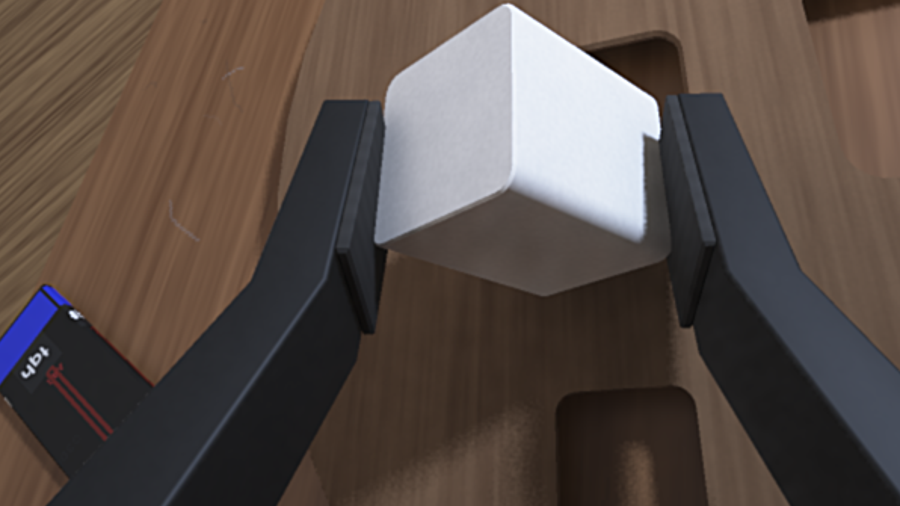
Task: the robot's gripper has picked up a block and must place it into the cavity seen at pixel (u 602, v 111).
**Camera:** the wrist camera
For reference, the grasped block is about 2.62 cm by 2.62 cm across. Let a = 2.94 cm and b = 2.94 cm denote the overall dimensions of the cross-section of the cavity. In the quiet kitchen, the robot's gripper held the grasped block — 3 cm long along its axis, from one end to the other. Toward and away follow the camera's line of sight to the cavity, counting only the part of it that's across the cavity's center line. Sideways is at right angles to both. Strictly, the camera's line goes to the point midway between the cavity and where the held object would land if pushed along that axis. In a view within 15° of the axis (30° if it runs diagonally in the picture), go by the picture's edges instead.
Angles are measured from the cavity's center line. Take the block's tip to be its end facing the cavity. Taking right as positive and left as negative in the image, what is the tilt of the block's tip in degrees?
22°
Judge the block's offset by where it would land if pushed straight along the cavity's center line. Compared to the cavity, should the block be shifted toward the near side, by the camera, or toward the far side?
Toward the far side, 19 mm.
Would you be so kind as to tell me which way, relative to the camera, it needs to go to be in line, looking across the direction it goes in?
Away from the camera
